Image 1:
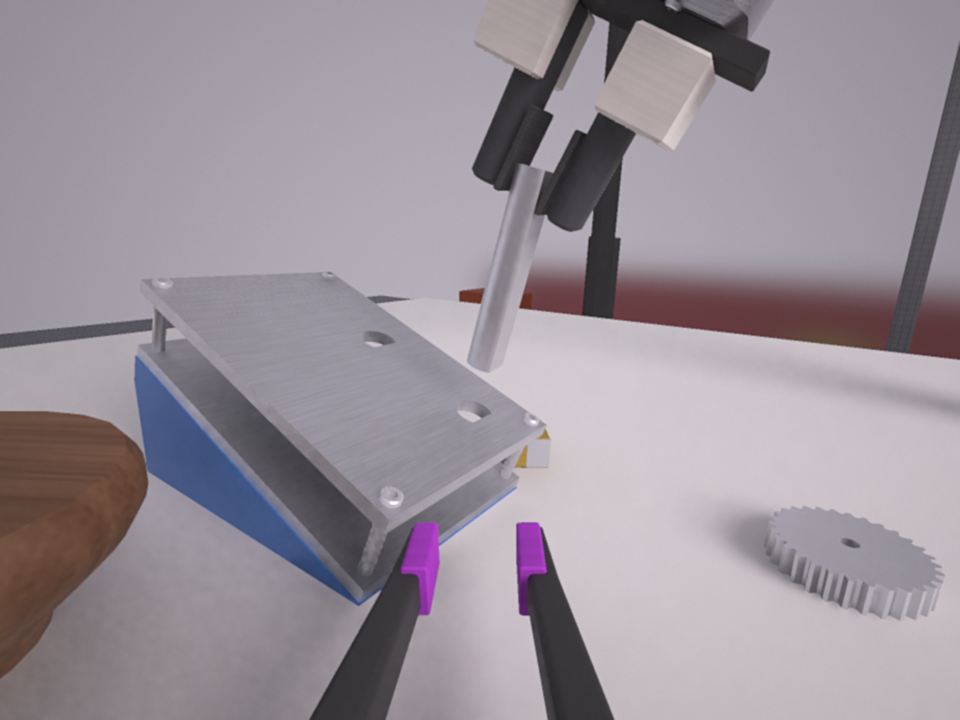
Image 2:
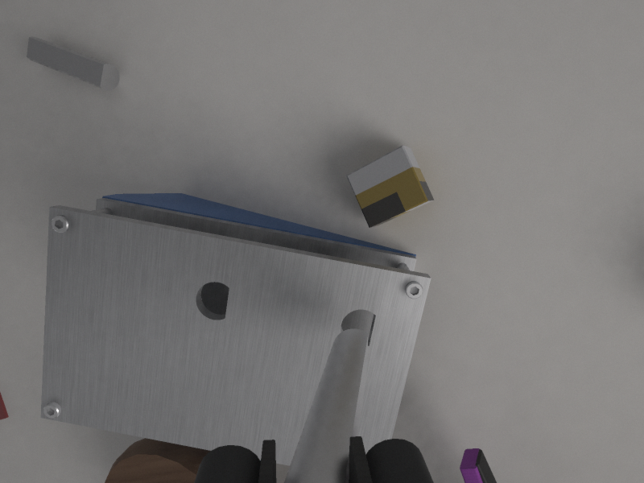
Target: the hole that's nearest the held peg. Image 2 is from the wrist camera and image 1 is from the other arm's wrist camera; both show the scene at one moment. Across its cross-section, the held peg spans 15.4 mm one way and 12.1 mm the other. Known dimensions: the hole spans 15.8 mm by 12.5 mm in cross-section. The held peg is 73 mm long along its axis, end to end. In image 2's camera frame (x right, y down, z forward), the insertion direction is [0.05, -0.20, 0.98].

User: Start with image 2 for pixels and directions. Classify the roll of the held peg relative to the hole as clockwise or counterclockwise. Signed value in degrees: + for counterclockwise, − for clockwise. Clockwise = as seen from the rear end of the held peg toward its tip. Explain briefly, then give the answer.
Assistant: Across its tip, its midline runs from (337, 348) to (372, 351)
Matched to the hole, that would run from (337, 345) to (372, 354)
So it's rolled about 10° counterclockwise
So: 10
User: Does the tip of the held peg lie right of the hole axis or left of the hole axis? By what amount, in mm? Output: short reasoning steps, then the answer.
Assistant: Tip at (354, 350), hole at (361, 328)
Gap along the axis ≈ 20.5 mm
Pushed straight in, it lands at (353, 326)
Its miss has a component of 7.5 px left
Scale that way ≈ 2.56 px/mm
Offset = 7.5 / 2.56 = 2.9 mm
So: 2.9 mm left
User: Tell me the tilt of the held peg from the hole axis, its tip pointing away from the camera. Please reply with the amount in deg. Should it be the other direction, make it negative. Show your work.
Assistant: If it were straight, the held peg would be seen about 26° from end-on
It's seen about 25° from end-on
Its rear end leans 26 - 25 = 1° towards the camera, so its tip points away from the camera
So: 1
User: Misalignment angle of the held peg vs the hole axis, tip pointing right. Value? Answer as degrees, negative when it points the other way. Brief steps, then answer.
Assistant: Tip at (354, 350)
50 mm back along its center line: (333, 446)
If it were straight, that would be at (361, 453)
The difference has a component of 27.3 px left
At about 4.49 px/mm, that's 27.3 / 4.49 = 6.1 mm
Its rear end leans asin(6.1 / 50) = 7° that way, so its tip points right
So: 7
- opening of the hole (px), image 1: (474, 411)
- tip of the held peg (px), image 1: (486, 364)
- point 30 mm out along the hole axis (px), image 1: (500, 347)
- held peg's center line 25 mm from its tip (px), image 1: (502, 303)
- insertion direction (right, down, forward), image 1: [-0.34, 0.84, 0.43]
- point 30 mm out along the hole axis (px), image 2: (365, 366)
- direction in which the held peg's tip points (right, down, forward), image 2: [0.17, -0.17, 0.97]
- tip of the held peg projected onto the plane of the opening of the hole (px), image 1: (468, 406)
